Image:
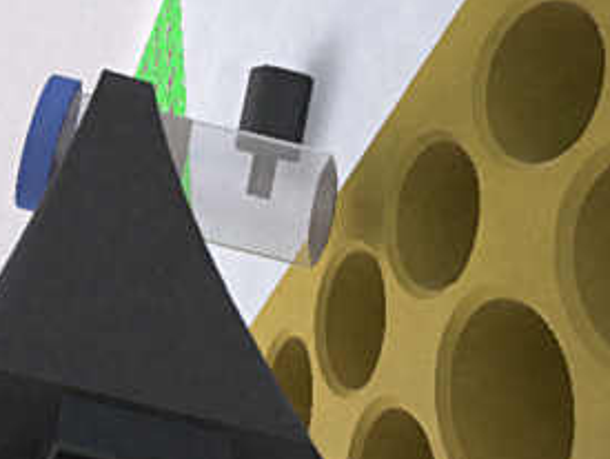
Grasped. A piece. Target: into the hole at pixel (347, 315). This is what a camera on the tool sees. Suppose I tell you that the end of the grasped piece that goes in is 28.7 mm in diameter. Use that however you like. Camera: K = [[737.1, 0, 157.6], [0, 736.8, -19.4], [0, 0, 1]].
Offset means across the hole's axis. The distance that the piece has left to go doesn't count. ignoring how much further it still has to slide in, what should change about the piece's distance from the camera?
make it closer
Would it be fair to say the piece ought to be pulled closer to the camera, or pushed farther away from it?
pulled
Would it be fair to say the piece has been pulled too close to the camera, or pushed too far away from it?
pushed
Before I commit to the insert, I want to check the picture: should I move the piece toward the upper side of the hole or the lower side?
Move it toward the lower side in the picture.
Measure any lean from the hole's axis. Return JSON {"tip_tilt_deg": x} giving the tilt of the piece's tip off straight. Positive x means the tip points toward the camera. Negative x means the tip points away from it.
{"tip_tilt_deg": 12}
